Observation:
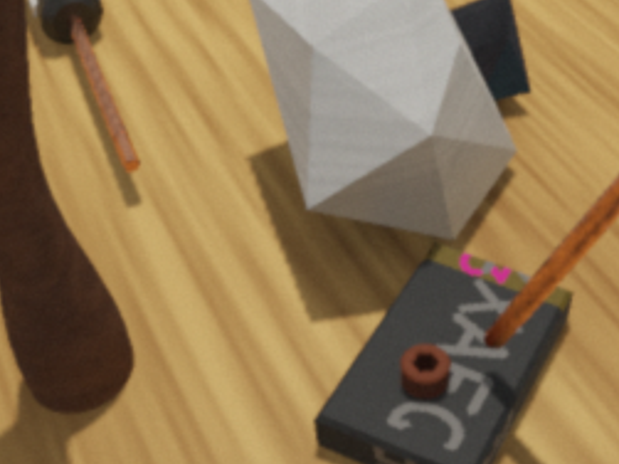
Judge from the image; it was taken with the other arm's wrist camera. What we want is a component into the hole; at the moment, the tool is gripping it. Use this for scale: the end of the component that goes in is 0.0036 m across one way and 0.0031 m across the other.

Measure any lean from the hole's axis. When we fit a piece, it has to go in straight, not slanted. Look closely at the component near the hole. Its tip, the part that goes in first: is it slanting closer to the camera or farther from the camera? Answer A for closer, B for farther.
B
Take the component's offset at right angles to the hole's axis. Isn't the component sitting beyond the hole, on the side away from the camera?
Yes
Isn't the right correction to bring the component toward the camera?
Yes
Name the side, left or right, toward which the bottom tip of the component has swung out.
left
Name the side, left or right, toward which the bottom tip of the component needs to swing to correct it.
right
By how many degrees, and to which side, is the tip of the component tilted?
20° to the left
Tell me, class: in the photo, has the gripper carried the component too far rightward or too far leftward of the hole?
It has carried it too far rightward.
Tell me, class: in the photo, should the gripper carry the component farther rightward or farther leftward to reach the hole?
It should carry it farther leftward.
